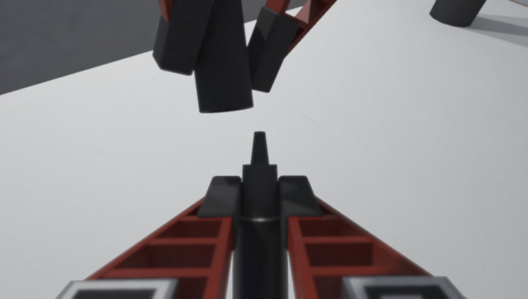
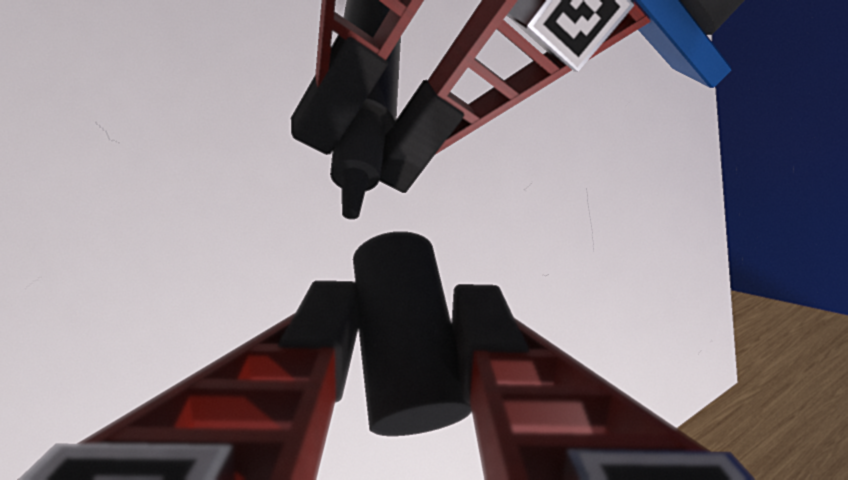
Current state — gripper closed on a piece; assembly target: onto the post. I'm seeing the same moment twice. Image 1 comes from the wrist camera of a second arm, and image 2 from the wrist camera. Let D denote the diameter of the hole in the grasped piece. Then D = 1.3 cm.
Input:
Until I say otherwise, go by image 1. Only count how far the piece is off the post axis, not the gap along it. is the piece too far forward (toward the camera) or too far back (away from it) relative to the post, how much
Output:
too far forward, 0.9 mm
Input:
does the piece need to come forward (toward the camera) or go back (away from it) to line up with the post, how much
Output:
back, 0.9 mm
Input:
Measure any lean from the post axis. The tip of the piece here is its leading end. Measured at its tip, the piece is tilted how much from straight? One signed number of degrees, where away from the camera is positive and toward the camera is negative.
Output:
+9°
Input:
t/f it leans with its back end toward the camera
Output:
true
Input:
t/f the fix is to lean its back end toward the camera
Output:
false
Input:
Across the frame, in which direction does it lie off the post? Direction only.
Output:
left
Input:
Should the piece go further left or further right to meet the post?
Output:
right
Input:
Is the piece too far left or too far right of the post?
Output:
left
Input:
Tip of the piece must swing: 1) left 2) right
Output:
1
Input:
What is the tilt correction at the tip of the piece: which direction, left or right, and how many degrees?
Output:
Left, 7°
